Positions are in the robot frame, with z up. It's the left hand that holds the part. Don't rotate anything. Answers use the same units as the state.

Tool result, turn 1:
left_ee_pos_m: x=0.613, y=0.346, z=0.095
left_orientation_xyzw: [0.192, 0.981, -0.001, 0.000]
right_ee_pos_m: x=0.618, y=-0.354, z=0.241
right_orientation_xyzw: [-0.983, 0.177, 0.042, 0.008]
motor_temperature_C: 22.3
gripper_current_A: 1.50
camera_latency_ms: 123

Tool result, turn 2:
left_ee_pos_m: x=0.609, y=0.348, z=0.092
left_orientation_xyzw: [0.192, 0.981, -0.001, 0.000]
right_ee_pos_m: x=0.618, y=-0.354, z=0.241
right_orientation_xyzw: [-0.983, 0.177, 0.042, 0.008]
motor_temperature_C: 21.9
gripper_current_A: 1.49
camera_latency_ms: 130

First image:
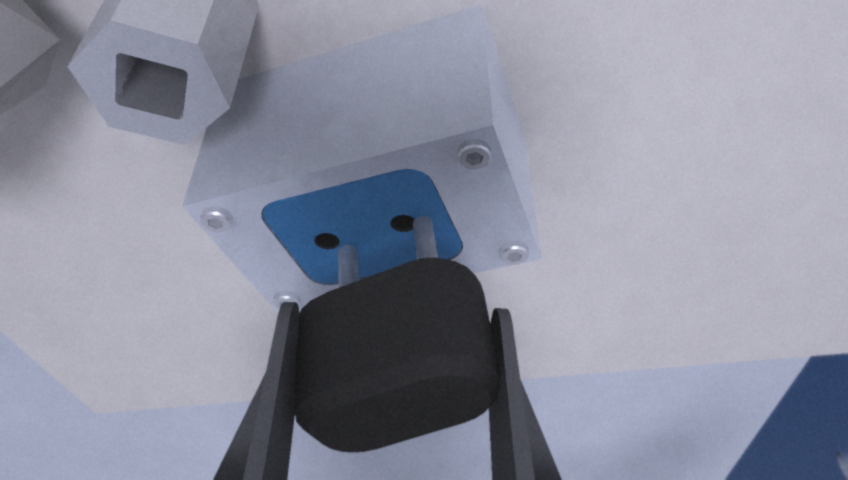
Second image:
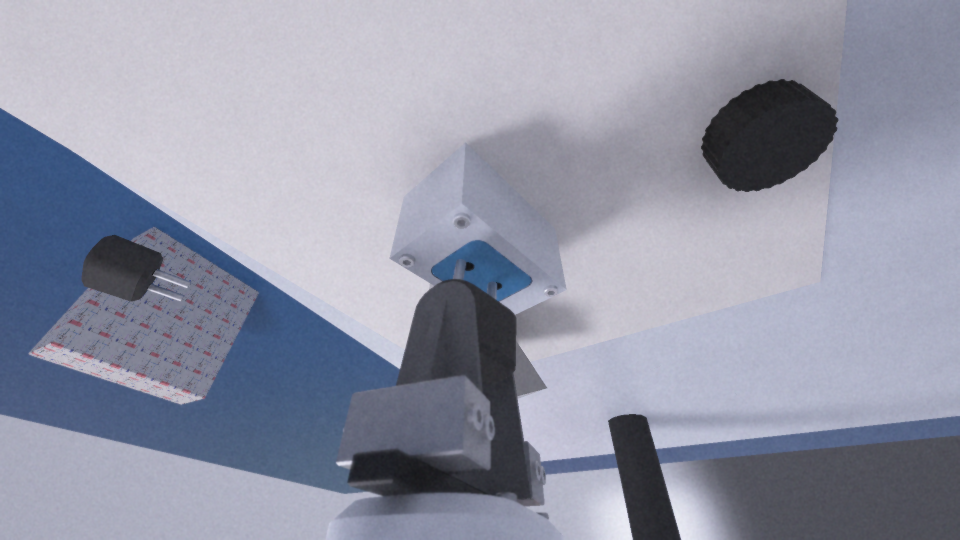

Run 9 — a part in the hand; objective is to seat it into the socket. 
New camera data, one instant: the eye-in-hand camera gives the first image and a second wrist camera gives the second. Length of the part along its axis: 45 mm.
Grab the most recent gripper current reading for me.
1.49 A

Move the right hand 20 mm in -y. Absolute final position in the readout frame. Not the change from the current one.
x=0.618, y=-0.374, z=0.241

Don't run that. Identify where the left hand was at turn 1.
x=0.613, y=0.346, z=0.095

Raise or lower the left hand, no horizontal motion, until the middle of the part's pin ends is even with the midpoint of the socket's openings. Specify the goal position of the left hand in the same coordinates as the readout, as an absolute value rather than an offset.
x=0.609, y=0.348, z=0.091
